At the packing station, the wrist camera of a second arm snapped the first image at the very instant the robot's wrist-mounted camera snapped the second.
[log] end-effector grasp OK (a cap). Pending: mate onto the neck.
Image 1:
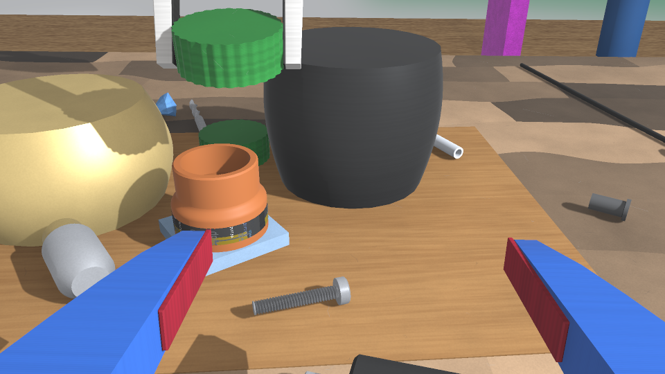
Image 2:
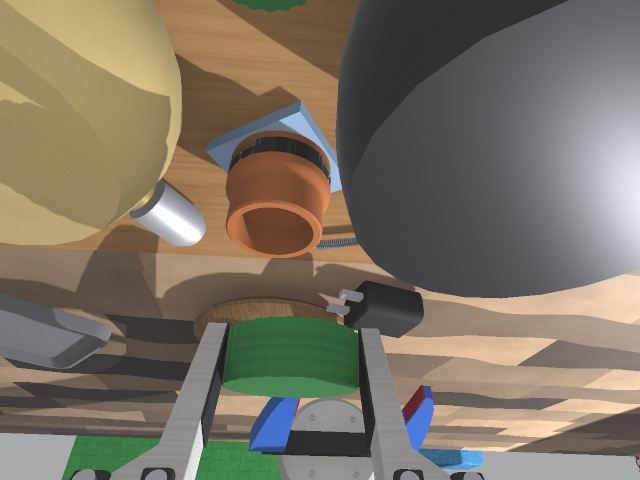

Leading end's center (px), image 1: [231, 65]
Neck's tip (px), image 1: [215, 159]
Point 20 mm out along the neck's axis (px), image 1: [211, 119]
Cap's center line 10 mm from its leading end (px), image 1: [229, 43]
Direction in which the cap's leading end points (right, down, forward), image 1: [-0.02, 0.82, 0.58]
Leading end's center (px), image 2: [294, 336]
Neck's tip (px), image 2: [274, 232]
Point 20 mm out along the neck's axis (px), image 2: [269, 274]
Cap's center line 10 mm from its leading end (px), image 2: [292, 365]
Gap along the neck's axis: 44.3 mm
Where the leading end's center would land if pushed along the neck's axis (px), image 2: [301, 235]
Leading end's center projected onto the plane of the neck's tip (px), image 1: [239, 159]
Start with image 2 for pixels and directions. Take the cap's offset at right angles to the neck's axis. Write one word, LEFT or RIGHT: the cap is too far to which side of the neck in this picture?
RIGHT
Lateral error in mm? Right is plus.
11.1 mm
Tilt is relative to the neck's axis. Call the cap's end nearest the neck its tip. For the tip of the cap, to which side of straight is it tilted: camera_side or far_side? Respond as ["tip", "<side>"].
["tip", "camera_side"]
